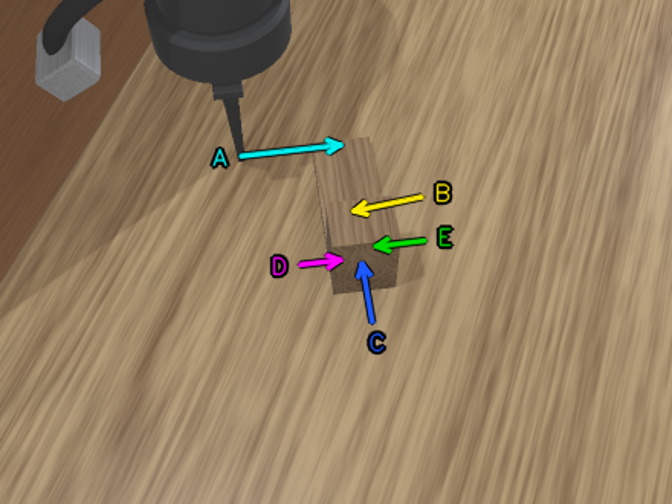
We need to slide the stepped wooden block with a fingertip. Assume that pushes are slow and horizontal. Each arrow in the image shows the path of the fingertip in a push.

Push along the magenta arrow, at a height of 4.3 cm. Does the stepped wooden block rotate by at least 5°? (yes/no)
yes
